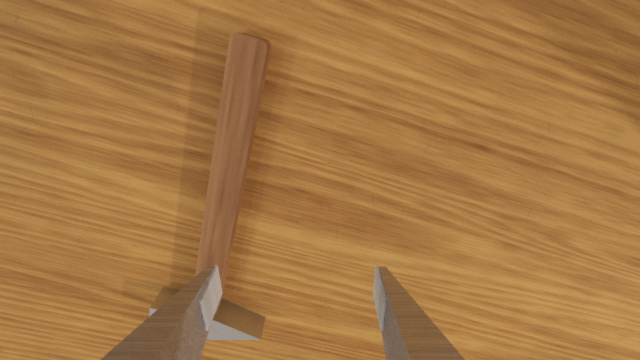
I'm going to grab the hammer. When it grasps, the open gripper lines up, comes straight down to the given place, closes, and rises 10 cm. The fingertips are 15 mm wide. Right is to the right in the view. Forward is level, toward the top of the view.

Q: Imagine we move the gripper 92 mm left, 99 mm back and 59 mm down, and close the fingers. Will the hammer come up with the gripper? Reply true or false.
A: false

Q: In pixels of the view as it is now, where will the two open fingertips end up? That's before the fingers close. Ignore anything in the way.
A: (135, 327) and (224, 327)
